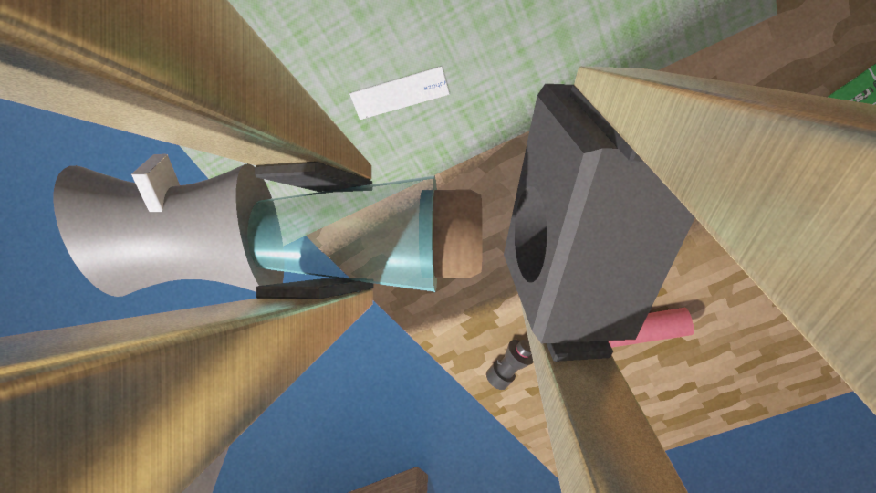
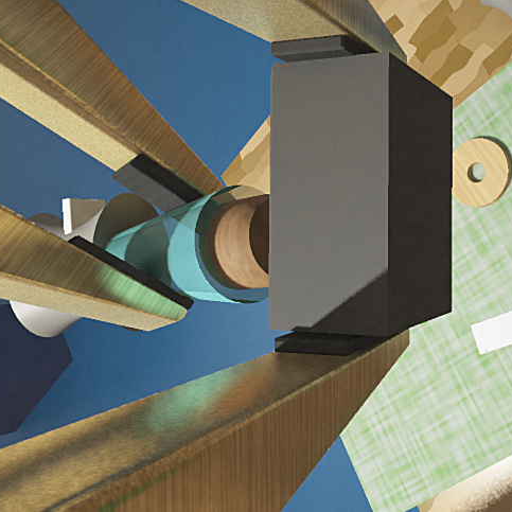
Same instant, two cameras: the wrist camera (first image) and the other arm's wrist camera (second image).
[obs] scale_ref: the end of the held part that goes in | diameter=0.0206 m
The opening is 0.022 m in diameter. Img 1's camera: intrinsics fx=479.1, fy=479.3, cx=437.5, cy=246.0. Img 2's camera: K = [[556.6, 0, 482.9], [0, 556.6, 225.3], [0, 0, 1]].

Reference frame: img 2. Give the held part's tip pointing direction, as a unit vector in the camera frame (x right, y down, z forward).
[0.89, -0.12, -0.43]
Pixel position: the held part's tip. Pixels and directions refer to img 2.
[282, 238]
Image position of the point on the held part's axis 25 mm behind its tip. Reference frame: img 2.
[205, 250]
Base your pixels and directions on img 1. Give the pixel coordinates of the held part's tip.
[480, 233]
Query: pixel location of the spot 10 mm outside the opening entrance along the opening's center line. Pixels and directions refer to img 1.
[486, 234]
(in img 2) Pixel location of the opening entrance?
[314, 228]
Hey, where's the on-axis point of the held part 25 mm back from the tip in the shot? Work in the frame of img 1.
[375, 233]
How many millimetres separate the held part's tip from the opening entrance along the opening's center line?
10 mm
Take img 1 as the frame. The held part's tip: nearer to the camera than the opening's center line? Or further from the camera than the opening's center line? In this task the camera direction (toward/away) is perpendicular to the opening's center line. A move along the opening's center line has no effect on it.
Further
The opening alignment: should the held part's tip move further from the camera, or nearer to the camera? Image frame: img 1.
Nearer
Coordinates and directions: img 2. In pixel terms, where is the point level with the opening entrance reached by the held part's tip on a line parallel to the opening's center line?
[323, 238]
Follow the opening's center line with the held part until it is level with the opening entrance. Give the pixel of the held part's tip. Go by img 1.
[523, 233]
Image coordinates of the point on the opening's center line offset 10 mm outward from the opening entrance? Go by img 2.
[273, 228]
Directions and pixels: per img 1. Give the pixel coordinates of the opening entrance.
[529, 234]
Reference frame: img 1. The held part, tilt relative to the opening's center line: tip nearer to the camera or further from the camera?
Nearer
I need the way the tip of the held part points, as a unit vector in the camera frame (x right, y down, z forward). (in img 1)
[1.00, 0.00, -0.05]
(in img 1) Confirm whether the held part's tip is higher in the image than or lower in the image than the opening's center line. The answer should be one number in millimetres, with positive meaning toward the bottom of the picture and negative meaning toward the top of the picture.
0
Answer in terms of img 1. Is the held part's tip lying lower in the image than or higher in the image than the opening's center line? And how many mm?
0 mm
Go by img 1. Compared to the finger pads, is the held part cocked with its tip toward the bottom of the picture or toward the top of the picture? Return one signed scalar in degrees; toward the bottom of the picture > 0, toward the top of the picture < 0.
0
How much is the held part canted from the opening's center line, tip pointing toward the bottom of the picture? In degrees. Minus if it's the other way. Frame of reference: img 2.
-7
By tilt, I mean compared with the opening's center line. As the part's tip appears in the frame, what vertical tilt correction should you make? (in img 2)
Tip tilted down
